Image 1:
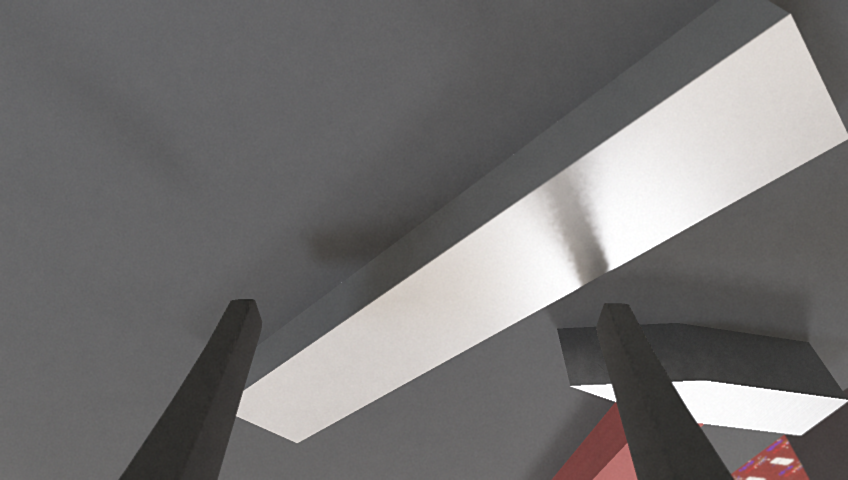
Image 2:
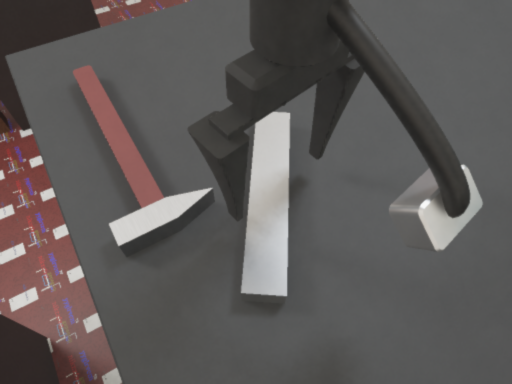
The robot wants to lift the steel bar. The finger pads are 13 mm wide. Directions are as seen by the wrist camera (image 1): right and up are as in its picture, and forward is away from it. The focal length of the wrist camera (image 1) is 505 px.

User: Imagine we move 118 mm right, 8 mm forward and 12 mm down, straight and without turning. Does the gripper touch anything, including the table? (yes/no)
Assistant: no

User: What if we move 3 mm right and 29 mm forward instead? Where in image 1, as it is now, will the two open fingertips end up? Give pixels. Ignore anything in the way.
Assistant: (293, 299) and (578, 302)
